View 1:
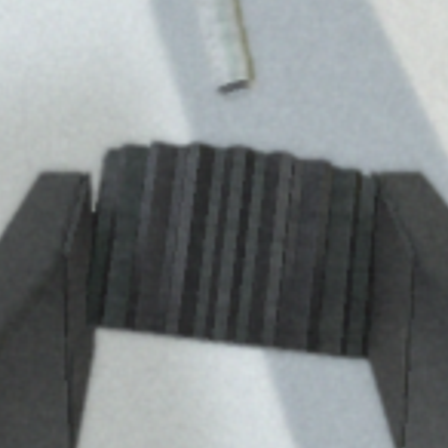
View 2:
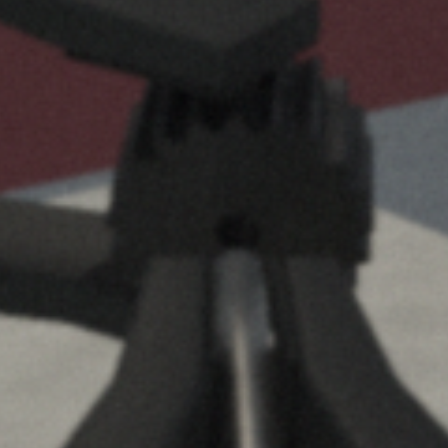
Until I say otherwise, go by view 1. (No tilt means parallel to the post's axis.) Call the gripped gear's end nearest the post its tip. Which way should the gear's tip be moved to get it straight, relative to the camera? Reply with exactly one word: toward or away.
away
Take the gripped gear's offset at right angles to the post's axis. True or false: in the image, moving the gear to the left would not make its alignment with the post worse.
False
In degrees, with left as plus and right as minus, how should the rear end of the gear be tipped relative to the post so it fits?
-18.3°
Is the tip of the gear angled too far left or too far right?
Too far right
